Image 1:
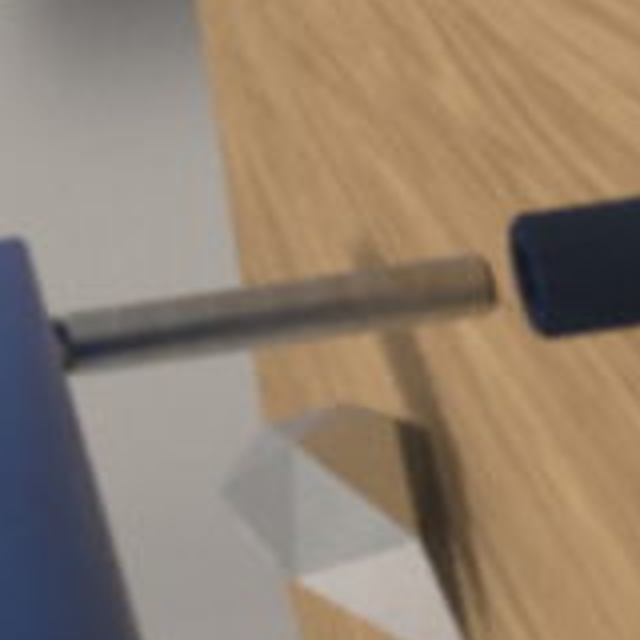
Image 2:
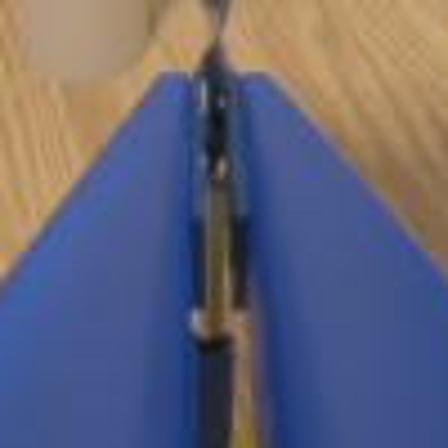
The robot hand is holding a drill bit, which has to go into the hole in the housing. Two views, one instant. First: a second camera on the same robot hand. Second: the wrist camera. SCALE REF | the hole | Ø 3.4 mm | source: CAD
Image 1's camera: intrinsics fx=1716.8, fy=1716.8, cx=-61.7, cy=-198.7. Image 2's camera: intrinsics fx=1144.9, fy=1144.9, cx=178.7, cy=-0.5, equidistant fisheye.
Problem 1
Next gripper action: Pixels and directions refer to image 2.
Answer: It's lined up and straight, so slide it straight in.
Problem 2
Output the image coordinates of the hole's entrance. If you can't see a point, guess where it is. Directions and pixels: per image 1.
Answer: [524, 277]
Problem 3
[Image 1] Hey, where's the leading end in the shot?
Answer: [489, 283]
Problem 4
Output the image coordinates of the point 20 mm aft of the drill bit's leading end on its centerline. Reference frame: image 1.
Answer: [105, 339]
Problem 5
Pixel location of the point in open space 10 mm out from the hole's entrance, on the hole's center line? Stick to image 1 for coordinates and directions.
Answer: [330, 305]
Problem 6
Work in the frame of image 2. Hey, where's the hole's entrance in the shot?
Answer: [209, 342]
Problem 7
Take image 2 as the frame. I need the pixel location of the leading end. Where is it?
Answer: [209, 331]
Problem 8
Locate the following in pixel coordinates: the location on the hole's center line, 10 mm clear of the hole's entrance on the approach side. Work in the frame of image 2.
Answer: [210, 279]
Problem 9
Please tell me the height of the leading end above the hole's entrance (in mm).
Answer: 1.8 mm
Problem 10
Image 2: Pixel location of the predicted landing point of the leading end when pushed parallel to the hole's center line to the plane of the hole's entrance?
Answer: [209, 342]
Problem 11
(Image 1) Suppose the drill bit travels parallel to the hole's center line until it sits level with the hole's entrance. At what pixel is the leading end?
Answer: [525, 277]
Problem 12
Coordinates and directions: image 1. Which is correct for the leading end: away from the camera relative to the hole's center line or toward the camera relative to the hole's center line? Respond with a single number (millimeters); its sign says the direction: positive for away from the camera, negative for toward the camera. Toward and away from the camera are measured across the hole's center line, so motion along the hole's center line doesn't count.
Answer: 0.0
